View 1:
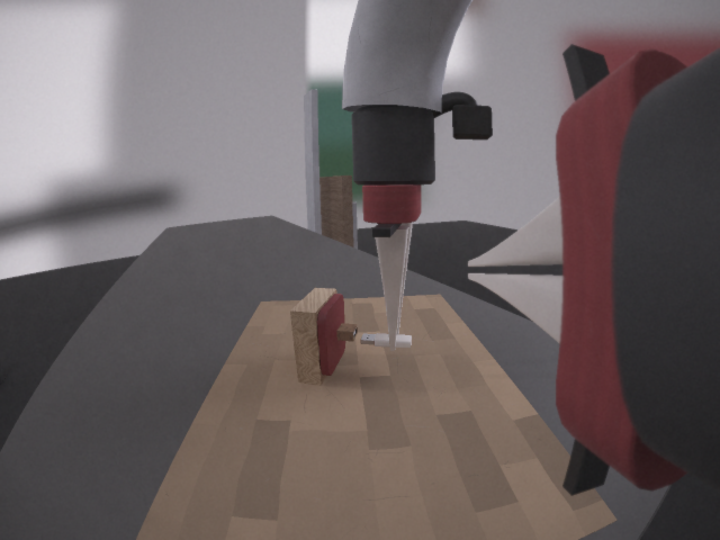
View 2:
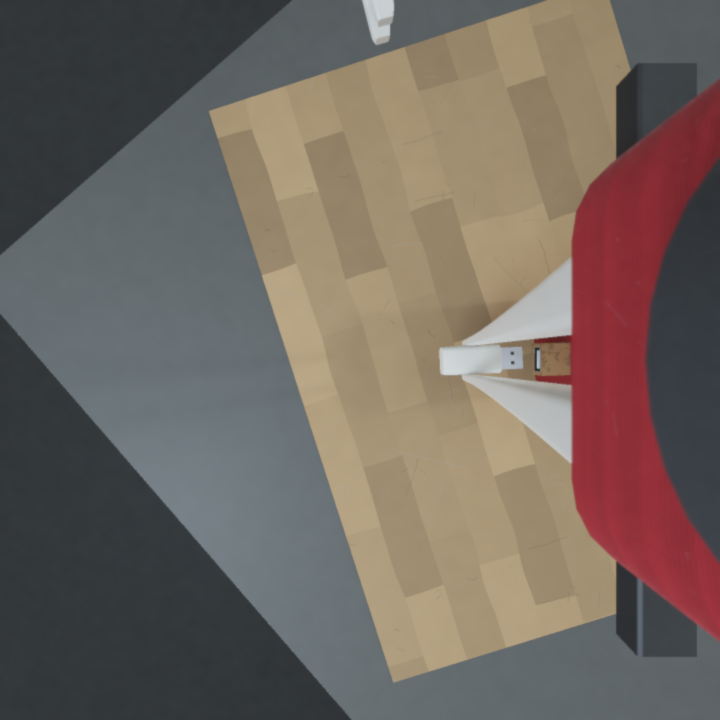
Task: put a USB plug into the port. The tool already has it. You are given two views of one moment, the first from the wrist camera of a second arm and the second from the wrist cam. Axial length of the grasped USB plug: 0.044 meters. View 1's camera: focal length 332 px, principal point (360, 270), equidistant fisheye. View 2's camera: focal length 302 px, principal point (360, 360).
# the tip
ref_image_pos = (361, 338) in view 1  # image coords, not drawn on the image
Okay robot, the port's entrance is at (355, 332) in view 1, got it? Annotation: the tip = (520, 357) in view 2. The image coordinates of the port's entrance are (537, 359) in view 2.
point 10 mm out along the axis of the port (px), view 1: (366, 333)
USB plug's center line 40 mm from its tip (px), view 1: (406, 341)
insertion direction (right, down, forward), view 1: [-0.98, -0.04, 0.22]
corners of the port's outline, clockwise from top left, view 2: (534, 347), (539, 347), (540, 371), (534, 370)
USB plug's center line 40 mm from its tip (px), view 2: (448, 360)
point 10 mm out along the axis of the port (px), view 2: (518, 359)
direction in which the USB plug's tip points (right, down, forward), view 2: [1.00, -0.05, -0.01]
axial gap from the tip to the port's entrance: 6.2 mm
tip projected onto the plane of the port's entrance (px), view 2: (532, 357)
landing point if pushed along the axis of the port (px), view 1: (355, 338)
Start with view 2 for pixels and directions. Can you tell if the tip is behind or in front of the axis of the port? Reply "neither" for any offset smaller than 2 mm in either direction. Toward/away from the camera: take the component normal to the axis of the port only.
behind
